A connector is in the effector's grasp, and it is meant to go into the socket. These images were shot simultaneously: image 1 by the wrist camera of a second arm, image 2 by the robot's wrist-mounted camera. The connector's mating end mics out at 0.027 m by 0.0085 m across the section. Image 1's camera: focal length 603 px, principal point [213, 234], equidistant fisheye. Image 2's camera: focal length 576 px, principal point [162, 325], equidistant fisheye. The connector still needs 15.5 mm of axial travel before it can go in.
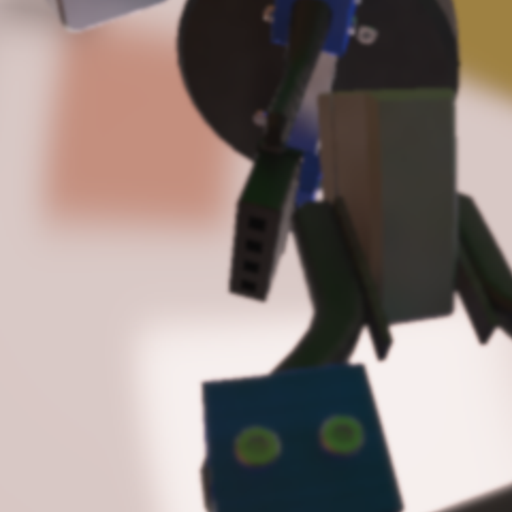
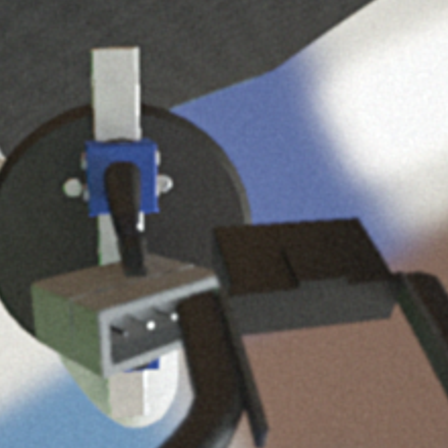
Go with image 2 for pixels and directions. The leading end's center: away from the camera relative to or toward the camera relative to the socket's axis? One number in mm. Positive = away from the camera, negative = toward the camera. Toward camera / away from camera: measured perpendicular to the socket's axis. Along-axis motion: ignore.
7
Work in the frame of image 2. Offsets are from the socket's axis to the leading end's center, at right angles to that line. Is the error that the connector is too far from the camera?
Yes
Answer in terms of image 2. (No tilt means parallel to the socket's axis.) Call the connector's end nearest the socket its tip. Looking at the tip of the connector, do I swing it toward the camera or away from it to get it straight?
Toward
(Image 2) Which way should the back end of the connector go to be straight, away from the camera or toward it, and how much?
Away from the camera, 22 degrees.
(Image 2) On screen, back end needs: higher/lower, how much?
Higher, 36°
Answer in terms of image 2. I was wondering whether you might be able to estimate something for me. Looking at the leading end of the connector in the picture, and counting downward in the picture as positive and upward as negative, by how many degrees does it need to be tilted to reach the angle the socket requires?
+36°
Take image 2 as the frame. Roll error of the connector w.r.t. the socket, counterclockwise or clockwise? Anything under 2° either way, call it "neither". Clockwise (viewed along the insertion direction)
Counterclockwise
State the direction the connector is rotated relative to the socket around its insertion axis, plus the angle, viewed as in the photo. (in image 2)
counterclockwise, 11°
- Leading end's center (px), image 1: [252, 256]
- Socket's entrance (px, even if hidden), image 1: [358, 186]
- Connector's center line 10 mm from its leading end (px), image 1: [265, 221]
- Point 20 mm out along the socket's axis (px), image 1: [324, 172]
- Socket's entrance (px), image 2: [168, 323]
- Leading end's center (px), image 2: [286, 239]
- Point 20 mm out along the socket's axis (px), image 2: [251, 355]
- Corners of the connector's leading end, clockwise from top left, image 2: [212, 225], [360, 215], [350, 252], [210, 264]
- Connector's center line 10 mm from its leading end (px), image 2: [303, 277]
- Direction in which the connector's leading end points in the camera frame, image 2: [-0.14, -0.72, 0.68]
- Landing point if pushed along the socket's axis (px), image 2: [221, 226]
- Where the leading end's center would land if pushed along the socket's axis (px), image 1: [267, 279]
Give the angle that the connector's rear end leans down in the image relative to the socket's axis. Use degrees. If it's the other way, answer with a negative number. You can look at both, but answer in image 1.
-32
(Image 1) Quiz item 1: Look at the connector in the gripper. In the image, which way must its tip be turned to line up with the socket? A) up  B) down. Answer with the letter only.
A
